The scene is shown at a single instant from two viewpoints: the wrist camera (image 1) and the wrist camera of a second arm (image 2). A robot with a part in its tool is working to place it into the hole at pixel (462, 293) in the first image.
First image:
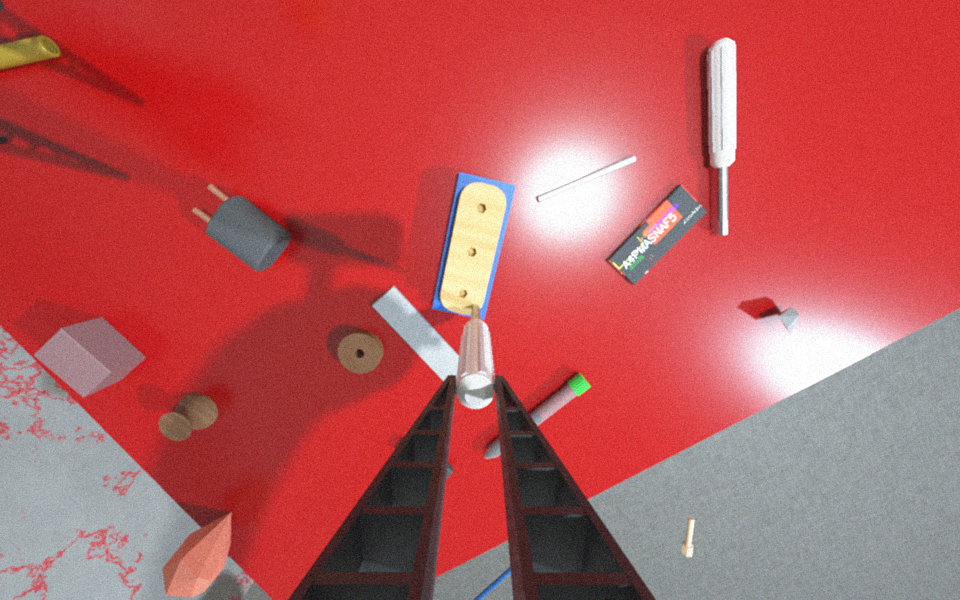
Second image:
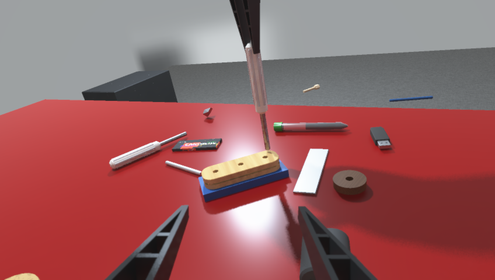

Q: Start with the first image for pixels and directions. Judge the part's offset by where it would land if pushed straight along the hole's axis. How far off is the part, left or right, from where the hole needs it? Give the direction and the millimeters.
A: 8.8 mm right
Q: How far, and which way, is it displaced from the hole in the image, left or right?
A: 8.8 mm right
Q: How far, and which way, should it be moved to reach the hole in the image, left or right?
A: 8.8 mm left
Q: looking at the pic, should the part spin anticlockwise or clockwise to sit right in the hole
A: clockwise
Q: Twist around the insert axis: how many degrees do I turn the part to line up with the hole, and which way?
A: 12°, clockwise
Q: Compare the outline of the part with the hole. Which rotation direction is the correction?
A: Clockwise
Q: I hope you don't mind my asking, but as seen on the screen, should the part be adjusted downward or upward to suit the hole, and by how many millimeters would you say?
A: Upward, 9.5 mm
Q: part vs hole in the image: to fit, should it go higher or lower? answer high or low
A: high
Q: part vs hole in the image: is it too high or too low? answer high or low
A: low
